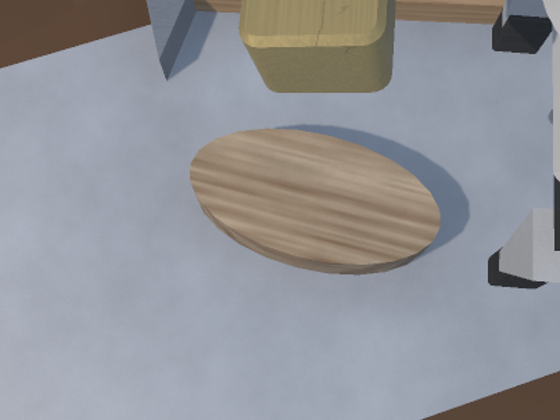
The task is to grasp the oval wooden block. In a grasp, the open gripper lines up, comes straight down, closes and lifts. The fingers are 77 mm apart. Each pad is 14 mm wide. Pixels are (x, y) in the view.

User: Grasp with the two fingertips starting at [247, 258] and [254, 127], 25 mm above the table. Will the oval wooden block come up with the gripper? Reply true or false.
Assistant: true
